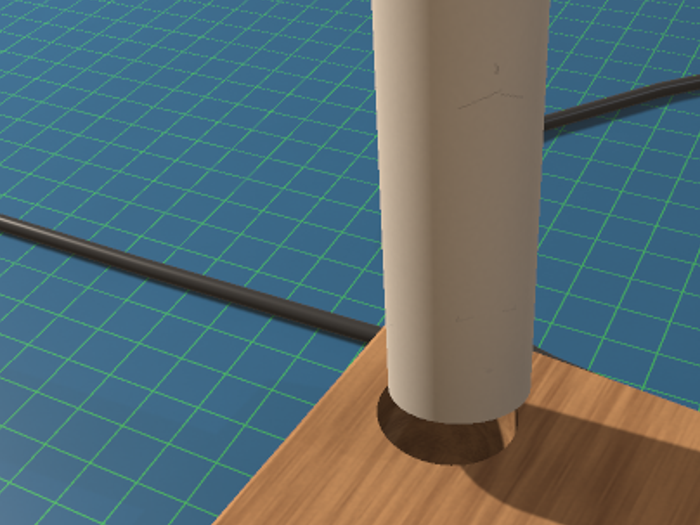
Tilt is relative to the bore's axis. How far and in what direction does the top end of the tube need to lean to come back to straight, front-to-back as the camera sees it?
12° toward the camera

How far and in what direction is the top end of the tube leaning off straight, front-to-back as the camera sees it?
12° away from the camera

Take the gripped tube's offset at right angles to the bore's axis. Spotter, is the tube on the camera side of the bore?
Yes

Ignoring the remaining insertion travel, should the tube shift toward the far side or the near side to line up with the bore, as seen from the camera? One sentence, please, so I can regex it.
It should shift toward the far side.

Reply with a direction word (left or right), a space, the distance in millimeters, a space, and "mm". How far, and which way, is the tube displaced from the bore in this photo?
right 1.3 mm

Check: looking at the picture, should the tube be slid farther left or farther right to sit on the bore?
Farther left

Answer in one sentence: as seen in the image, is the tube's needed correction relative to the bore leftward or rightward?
Its needed correction is leftward.

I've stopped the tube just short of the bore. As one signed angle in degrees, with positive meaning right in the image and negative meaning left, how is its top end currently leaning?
-6°
